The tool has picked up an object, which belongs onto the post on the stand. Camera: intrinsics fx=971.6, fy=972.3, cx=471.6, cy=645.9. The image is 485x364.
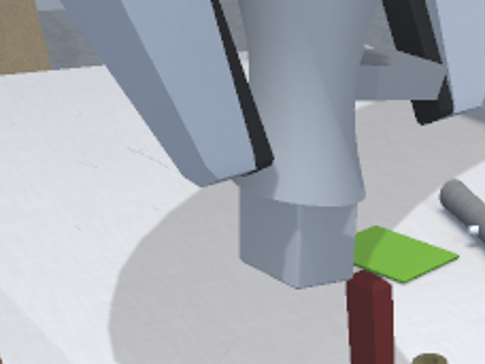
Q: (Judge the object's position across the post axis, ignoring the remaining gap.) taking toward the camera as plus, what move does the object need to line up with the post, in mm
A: -6 mm

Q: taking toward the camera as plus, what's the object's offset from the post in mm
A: +6 mm

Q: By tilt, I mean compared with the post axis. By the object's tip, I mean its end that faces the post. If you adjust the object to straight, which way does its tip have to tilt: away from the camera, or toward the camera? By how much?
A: Away from the camera, 5 degrees

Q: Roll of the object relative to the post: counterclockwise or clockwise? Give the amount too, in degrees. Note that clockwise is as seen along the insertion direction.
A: 2 degrees counterclockwise

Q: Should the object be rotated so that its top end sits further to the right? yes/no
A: no

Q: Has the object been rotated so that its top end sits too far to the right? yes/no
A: yes
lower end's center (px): (296, 270)
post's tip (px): (368, 275)
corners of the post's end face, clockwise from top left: (354, 272), (363, 269), (383, 278), (373, 282)
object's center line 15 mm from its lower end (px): (301, 121)
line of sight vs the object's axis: 72 degrees
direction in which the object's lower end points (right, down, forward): [-0.15, 0.78, 0.61]
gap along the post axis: 0.4 cm
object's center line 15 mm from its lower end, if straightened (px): (281, 123)
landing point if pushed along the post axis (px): (299, 301)
